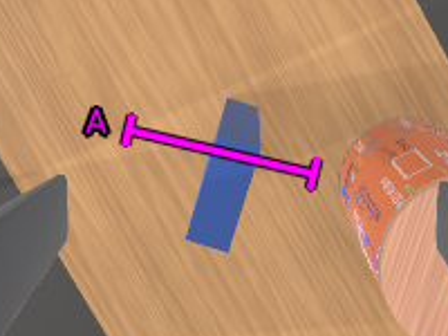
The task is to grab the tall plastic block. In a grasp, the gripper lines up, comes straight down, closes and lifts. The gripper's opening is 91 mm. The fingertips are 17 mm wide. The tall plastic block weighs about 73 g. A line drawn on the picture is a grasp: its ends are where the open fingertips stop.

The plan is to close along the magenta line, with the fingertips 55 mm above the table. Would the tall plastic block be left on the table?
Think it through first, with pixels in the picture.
Open fingertips: (128, 130) and (313, 174)
Way in: clear.
The fingers overlap it by 39 mm from their tips.
Width at the pads: 20 mm
Once gripped, the pads press on it head-on.
Weight: about 73 g
Center of mass: (227, 163), 7 mm horizontally from the middle of where it's gripped
The pads can hold that.
Answer: No.
